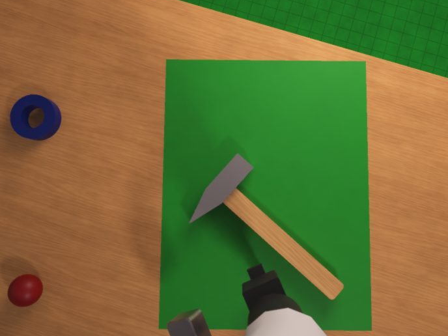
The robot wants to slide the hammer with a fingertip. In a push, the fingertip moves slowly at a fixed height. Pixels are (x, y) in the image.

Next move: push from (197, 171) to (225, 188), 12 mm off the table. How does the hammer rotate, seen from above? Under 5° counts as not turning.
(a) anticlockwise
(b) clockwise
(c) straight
c
